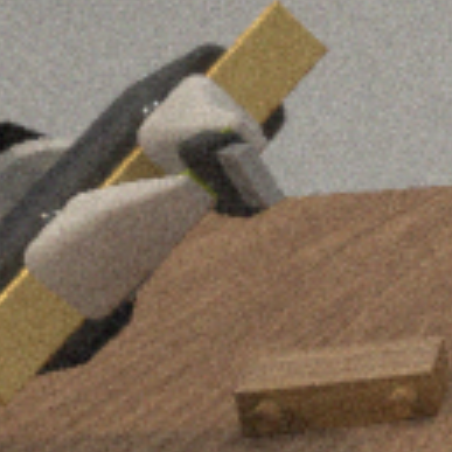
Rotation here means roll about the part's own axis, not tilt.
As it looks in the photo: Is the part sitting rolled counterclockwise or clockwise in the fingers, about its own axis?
clockwise
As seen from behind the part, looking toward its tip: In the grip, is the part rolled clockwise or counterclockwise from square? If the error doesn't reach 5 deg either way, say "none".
counterclockwise
